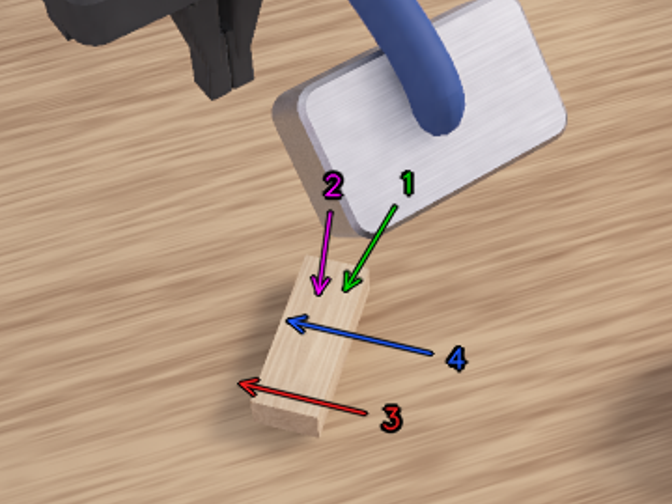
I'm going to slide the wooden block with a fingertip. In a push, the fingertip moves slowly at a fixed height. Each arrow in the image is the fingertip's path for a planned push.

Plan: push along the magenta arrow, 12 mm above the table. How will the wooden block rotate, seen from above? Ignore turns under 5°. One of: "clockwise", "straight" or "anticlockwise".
straight
